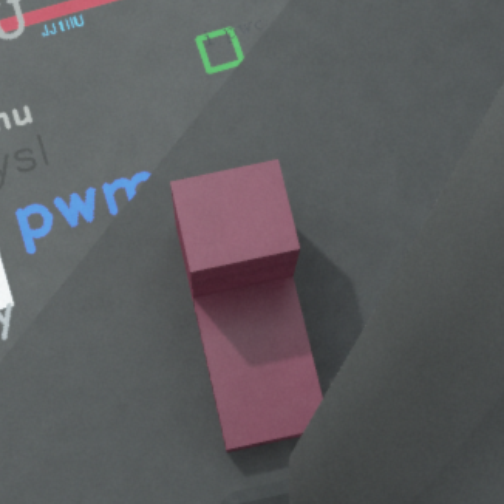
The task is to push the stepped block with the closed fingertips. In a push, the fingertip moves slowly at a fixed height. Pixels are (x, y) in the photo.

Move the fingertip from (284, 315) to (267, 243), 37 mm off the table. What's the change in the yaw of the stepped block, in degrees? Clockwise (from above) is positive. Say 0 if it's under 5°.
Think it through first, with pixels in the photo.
In the photo, it goes mostly up.
The center of mass is at (241, 274). Projected to the push's height, it's at (242, 266).
The push's line passes right of the center of mass.
Pushing up, right of the center of mass, turns it counterclockwise.
Answer: -9
